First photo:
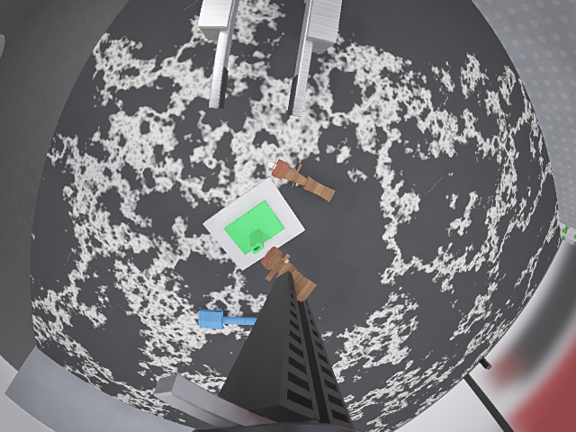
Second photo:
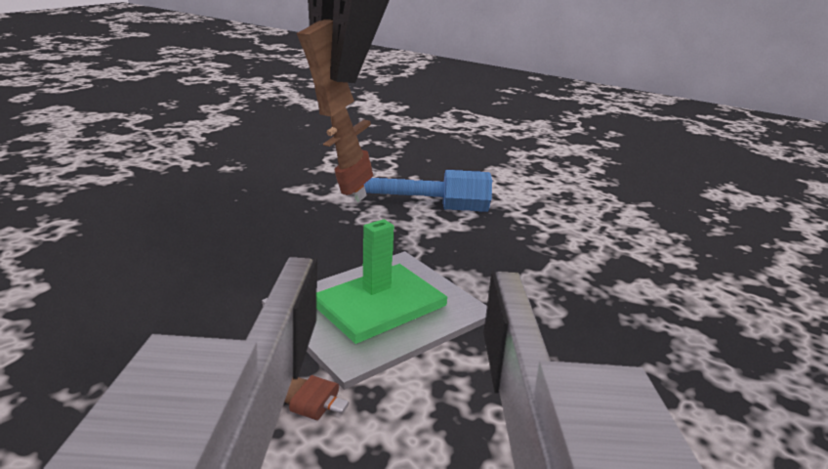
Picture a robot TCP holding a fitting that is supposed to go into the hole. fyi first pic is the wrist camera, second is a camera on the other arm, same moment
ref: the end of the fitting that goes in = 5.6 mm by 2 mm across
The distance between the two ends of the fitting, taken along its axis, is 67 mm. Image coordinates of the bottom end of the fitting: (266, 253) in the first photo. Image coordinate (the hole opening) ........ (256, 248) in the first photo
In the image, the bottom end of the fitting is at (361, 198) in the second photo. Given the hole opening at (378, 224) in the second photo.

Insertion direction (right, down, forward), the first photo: [-0.15, -0.31, 0.94]
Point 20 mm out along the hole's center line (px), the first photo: (257, 260)
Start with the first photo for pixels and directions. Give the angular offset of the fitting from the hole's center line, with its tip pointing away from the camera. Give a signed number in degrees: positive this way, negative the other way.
7
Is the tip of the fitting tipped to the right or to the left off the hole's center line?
Left
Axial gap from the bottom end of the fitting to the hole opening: 1.24 cm
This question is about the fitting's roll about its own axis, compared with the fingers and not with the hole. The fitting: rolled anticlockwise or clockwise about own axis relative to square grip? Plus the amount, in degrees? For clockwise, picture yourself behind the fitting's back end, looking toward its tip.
Hard to tell from this view: somewhere between 4° clockwise and 32° anticlockwise. A closer look or another angle would help.
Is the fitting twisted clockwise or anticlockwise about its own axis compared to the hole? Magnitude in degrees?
Unclear from this view: somewhere between 5° anticlockwise and 42° anticlockwise. I'd look again from closer, or from another side.
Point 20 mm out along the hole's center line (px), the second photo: (380, 178)
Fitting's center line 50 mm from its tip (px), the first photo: (292, 278)
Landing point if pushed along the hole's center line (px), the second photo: (360, 226)
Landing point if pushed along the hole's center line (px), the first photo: (265, 246)
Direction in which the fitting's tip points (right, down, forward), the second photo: [0.17, 0.79, 0.59]
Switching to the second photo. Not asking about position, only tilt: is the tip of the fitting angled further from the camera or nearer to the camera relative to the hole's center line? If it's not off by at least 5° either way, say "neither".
Further
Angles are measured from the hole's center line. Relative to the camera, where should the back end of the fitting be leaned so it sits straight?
Away from the camera
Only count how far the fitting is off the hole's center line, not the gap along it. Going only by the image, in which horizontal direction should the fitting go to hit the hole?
Rightward
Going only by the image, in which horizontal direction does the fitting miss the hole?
Leftward
